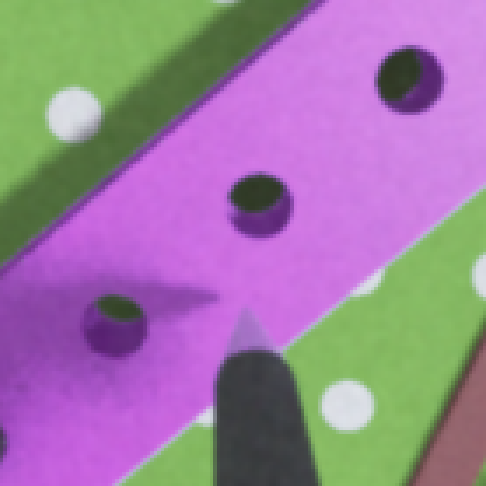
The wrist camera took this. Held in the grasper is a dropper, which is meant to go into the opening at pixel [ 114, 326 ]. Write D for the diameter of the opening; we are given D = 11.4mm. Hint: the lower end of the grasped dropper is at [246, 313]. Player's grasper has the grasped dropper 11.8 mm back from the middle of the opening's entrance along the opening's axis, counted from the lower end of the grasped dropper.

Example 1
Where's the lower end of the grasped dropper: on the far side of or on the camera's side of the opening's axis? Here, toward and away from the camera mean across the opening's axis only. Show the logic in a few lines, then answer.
Leading end at [246, 313], opening at [114, 326]
Gap along the axis ≈ 11.8 mm
Pushed straight in, it lands at [243, 292]
Its miss has a component of 44.9 px towards the camera
Scale that way ≈ 5.81 px/mm
Offset = 44.9 / 5.81 = 7.7 mm
Answer: Camera's side
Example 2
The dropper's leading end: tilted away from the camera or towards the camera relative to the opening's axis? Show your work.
If it were straight, the dropper would be seen about 17° from end-on
It's seen about 15° from end-on
Its tail end leans 17 - 15 = 2° towards the camera, so its leading end points away from the camera
Answer: Away
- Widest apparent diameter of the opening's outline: 68 px
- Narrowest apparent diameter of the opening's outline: 65 px
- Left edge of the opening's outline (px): [80, 323]
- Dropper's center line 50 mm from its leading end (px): [259, 424]
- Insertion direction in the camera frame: [0.01, -0.16, 0.99]
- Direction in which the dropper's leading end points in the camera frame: [0.01, -0.12, 0.99]
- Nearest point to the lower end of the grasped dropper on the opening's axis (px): [108, 349]
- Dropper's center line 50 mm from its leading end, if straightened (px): [260, 438]
